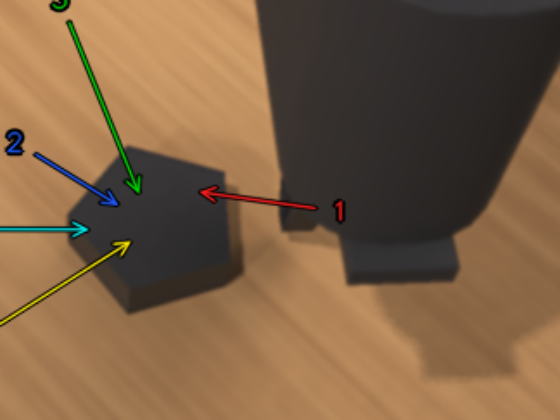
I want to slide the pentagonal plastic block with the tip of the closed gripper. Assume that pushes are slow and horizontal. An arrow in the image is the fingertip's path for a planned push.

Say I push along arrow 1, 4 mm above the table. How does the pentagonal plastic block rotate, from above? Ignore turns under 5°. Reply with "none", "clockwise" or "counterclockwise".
counterclockwise
